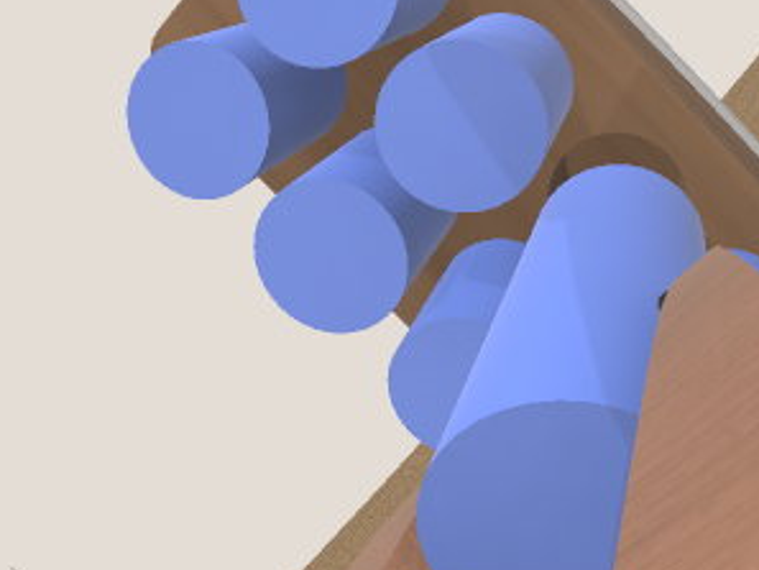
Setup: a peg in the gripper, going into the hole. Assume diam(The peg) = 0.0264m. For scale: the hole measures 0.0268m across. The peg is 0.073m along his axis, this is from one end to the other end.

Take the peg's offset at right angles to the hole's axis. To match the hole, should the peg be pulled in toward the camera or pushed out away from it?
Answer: Pushed out
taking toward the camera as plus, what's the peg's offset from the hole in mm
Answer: +3 mm
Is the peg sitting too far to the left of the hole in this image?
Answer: No
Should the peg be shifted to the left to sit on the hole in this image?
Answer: Yes
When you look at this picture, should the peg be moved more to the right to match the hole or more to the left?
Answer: left
